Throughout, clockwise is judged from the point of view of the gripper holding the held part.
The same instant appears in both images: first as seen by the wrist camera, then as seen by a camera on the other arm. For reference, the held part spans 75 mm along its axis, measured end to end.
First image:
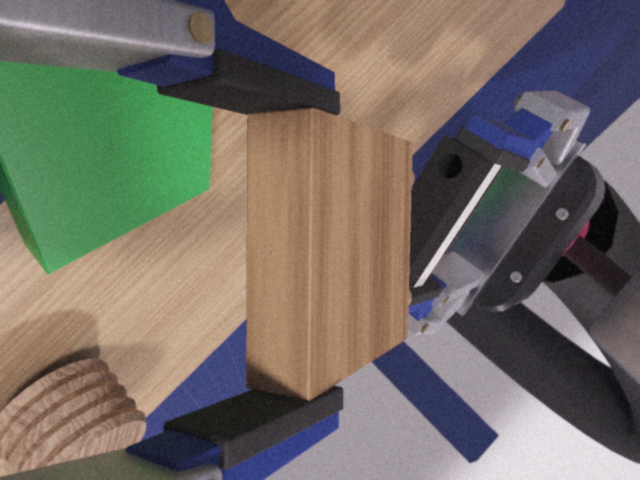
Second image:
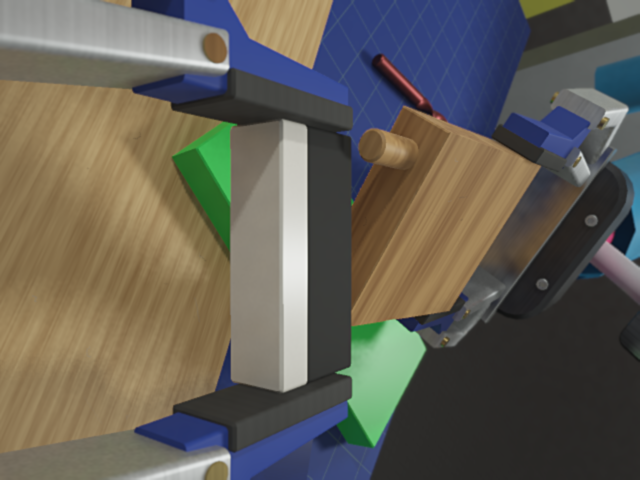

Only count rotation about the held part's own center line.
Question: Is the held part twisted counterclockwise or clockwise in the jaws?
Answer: Clockwise
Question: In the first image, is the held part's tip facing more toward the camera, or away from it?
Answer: Away
